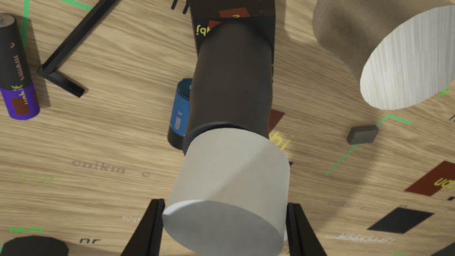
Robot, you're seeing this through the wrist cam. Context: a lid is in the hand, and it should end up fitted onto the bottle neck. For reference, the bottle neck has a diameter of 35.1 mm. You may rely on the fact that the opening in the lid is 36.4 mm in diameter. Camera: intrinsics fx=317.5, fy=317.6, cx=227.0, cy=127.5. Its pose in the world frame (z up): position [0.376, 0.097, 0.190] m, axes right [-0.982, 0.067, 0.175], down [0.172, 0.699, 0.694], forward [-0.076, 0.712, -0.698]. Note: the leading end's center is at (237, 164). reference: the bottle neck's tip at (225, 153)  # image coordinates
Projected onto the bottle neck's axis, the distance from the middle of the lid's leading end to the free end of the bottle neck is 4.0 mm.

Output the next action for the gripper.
Swing the lid's back end 8° right, pivoting on its leading end. Move the lid 5 mm left and 1 mm to the near side. Then slide it straight on.

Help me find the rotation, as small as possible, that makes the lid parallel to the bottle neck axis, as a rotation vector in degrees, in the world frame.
[-1, -8, 0]

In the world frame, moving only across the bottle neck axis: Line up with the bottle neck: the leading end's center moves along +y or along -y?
-y

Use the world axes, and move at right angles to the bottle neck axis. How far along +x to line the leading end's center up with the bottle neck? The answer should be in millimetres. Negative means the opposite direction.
+5

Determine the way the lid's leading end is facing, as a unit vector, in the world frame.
[-0.37, 0.02, -0.93]
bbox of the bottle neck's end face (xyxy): [183, 124, 267, 178]
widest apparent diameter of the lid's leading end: 104 px
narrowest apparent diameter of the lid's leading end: 64 px
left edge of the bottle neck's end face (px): (183, 150)
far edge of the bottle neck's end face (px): (223, 178)
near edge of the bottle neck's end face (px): (227, 124)
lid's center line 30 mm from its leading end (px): (220, 235)
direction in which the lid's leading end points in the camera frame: [0.21, -0.69, 0.69]
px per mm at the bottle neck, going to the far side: 1.6
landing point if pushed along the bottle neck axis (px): (238, 156)
